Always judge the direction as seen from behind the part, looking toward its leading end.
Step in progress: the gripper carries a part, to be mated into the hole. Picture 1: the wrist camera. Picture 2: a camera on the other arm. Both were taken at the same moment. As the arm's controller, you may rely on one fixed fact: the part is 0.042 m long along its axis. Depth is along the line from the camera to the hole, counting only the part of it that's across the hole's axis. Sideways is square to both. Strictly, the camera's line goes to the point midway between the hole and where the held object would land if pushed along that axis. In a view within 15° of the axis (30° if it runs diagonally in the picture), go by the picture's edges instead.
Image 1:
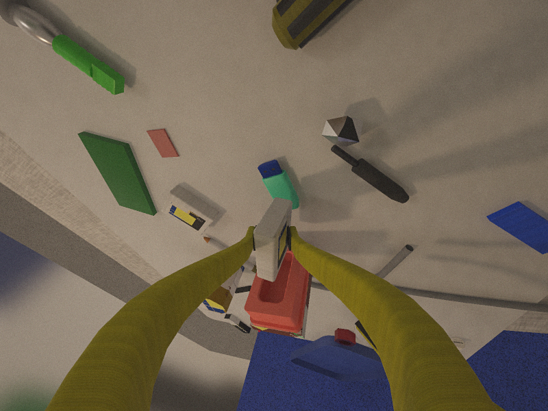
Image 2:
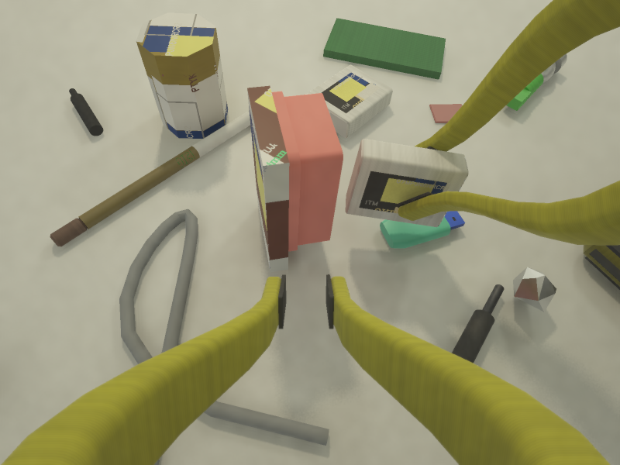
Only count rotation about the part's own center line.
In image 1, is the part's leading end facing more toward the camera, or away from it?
Away
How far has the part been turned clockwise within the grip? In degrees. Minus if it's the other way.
21
